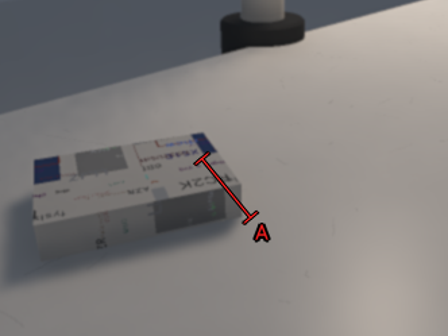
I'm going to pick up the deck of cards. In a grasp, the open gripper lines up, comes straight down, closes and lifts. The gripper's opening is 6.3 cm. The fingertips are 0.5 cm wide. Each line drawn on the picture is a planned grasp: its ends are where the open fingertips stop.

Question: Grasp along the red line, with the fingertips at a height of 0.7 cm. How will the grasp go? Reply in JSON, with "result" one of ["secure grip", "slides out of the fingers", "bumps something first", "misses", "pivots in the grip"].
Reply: {"result": "bumps something first"}
